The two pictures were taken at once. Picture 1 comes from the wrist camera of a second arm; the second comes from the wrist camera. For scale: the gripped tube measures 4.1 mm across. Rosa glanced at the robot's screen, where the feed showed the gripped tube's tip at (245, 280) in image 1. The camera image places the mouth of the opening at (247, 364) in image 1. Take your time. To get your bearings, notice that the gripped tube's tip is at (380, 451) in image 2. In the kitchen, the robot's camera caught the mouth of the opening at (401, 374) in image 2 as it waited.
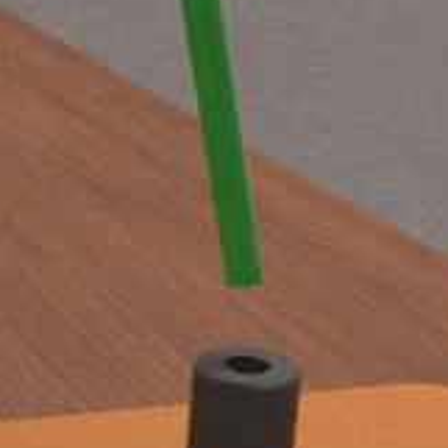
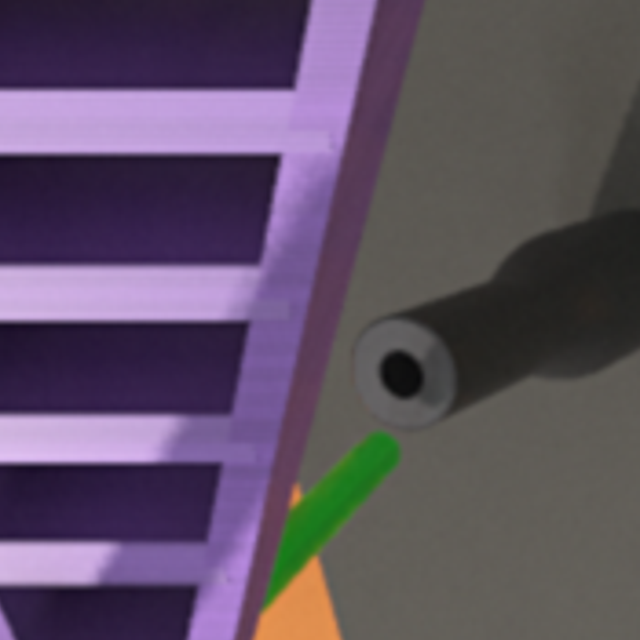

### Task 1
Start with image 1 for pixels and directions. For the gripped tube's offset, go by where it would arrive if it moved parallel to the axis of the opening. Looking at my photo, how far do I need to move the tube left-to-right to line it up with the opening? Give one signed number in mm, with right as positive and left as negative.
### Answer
+1 mm
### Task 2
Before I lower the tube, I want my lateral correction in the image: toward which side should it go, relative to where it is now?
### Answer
The right.
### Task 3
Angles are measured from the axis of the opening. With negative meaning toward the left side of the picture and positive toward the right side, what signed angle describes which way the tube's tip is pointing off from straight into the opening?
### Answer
+13°
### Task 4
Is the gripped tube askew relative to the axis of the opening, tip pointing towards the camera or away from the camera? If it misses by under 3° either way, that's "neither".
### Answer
neither
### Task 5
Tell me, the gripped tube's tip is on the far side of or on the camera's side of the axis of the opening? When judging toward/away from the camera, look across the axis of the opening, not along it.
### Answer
Far side
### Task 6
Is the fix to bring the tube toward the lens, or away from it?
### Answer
Toward the lens, 6 mm.
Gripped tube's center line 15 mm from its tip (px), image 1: (224, 149)
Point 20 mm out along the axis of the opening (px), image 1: (264, 185)
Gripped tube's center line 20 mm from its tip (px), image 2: (337, 497)
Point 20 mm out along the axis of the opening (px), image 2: (313, 411)
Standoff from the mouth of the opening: 7 mm
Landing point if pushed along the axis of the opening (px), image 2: (410, 437)
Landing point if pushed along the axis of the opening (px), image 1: (239, 343)
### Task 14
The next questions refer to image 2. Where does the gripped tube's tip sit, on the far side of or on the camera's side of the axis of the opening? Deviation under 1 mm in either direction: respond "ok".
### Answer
Far side
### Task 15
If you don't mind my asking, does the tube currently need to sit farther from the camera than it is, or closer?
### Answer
closer
